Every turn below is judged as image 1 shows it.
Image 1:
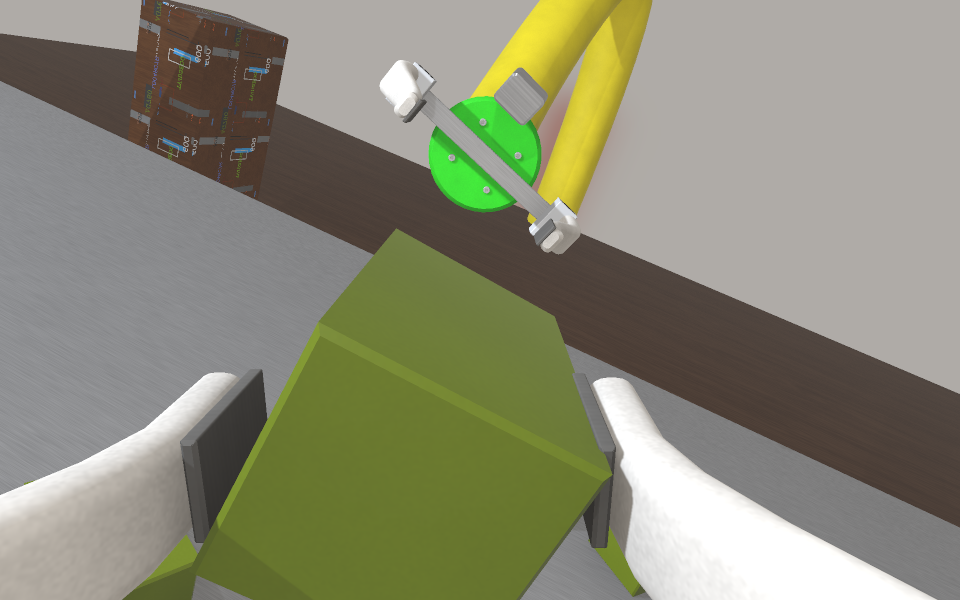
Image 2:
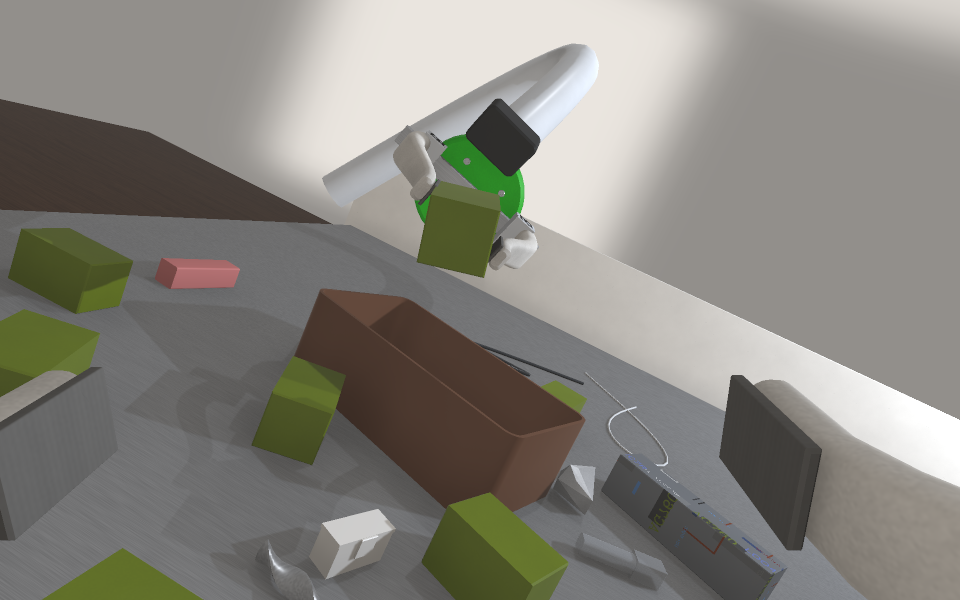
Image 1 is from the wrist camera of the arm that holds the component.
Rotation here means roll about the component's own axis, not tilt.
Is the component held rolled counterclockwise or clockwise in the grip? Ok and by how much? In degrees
clockwise, 29 deg
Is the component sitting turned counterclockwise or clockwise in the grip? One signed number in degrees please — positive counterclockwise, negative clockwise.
-29
